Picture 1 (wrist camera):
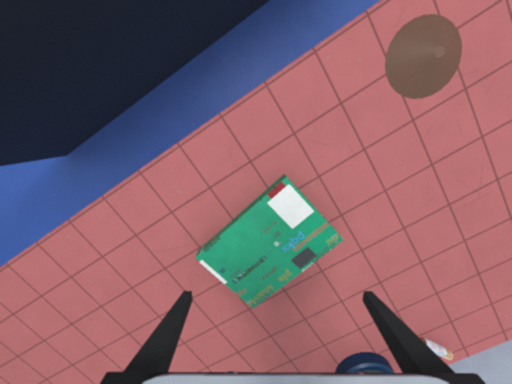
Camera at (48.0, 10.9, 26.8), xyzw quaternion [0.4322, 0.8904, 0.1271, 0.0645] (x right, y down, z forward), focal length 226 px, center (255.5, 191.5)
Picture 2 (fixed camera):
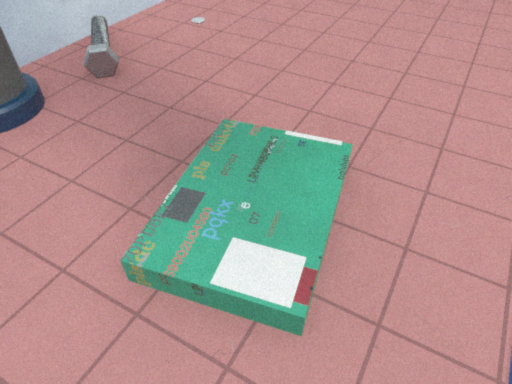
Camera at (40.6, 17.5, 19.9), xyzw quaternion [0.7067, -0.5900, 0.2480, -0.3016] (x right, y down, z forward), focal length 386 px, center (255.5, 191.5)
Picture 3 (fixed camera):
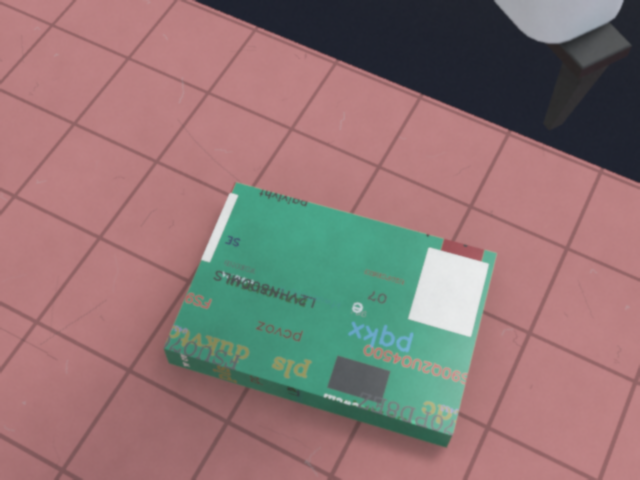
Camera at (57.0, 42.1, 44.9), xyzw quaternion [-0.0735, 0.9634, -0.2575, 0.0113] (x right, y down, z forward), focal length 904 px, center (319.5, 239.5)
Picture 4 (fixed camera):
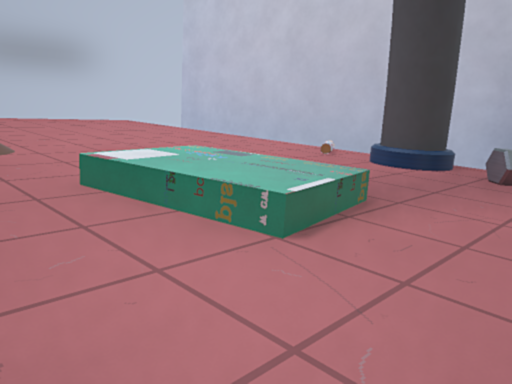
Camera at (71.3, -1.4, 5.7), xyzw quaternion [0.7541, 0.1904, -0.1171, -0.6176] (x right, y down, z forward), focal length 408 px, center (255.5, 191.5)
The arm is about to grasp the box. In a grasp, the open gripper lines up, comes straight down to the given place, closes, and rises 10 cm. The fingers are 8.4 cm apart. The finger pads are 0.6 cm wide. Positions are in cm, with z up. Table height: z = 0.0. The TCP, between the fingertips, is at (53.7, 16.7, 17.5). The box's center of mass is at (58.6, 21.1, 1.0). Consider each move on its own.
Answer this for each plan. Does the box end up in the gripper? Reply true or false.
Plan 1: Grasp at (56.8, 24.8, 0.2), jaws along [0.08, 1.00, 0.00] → false
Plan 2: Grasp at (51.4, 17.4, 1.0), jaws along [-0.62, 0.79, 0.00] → false
